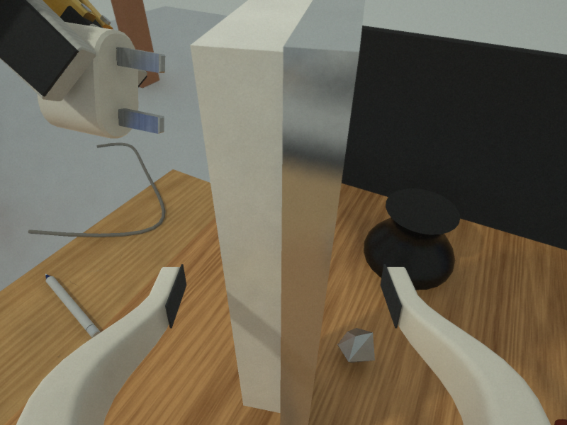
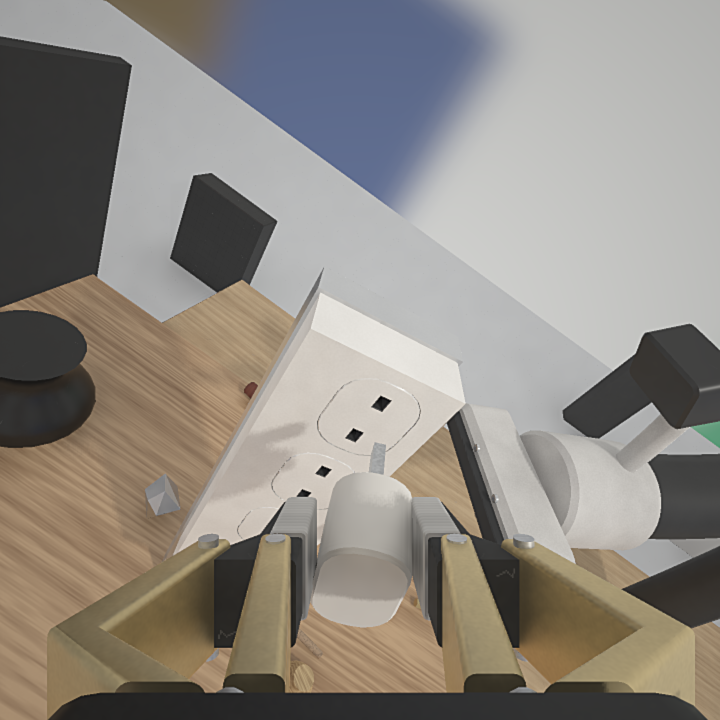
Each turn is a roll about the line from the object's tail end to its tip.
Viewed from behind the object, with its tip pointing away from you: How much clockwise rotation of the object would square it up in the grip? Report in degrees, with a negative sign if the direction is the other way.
-11
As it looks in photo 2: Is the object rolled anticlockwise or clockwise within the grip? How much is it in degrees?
clockwise, 11°
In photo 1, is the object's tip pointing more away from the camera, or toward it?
toward
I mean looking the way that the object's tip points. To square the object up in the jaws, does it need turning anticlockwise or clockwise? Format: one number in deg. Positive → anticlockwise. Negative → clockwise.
11
